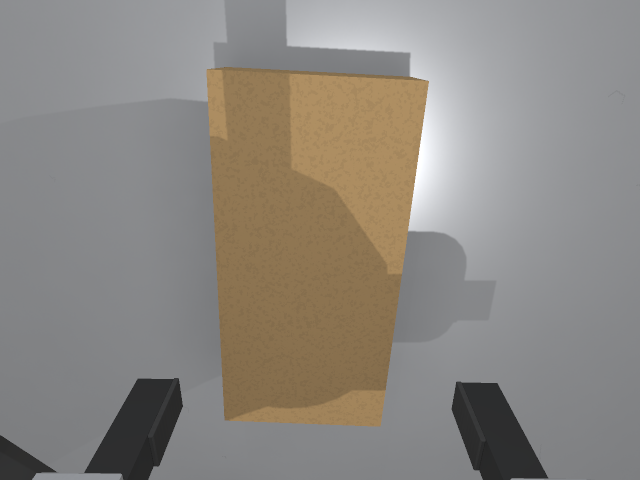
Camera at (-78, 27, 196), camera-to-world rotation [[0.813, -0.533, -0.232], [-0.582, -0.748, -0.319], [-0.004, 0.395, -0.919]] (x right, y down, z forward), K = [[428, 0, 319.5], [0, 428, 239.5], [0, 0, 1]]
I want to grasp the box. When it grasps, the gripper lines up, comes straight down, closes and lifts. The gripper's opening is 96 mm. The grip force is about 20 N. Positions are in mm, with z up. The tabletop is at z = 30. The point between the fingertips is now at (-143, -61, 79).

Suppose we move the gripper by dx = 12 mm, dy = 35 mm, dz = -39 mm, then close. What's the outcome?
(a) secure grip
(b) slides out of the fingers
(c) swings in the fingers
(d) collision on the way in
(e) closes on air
a

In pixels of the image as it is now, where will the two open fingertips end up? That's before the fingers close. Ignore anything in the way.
(173, 254) and (411, 257)

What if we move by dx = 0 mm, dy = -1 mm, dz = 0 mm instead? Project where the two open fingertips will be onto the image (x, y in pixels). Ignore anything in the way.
(182, 393) and (454, 396)

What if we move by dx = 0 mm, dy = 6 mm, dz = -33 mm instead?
(194, 326) and (424, 328)

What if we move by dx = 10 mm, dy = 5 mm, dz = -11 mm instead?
(201, 350) and (463, 353)

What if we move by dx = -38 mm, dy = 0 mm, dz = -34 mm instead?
(141, 375) and (356, 378)

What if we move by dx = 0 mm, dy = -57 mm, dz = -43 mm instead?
(287, 402) and (484, 404)

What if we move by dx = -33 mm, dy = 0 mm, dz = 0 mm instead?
(115, 432) and (374, 435)

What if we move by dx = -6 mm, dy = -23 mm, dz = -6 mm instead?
(215, 425) and (463, 428)

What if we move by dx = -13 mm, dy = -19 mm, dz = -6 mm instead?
(194, 425) and (442, 428)
